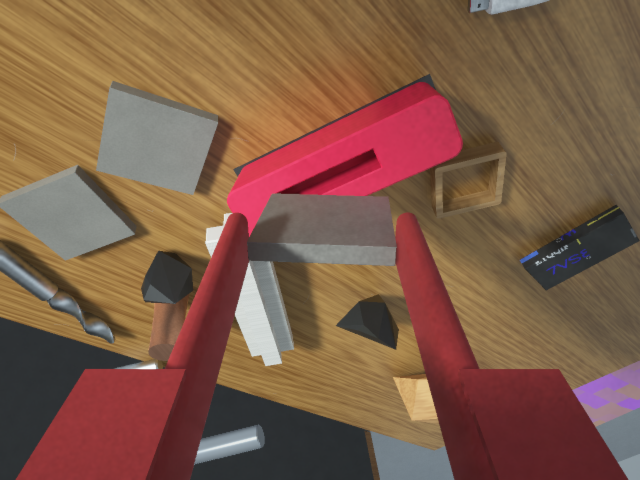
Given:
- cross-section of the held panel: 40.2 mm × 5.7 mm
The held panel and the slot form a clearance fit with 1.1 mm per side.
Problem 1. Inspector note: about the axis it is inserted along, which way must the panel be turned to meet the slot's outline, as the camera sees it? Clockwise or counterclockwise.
counterclockwise
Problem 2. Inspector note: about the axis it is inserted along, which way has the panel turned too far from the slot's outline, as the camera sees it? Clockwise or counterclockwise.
clockwise
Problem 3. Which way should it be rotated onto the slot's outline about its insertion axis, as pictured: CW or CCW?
CCW
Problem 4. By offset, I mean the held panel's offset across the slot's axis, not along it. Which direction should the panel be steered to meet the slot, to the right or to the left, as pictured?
It should be steered to the left.
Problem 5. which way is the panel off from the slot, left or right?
right
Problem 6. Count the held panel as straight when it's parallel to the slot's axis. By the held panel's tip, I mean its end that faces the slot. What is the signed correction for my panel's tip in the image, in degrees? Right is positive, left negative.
-3.1°
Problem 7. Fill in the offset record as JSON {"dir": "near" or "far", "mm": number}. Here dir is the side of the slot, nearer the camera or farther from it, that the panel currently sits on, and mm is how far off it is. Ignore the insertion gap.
{"dir": "far", "mm": 1}
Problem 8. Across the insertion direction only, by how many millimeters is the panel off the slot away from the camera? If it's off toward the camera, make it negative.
+1 mm
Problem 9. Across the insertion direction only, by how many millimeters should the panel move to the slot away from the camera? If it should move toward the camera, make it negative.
-1 mm
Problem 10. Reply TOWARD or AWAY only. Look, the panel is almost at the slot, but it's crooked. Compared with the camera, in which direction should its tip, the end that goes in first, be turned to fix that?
TOWARD
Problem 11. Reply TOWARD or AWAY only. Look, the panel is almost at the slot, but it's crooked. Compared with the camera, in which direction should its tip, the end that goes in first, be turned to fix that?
TOWARD
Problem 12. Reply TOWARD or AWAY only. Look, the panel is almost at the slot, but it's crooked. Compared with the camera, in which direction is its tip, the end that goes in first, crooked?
AWAY
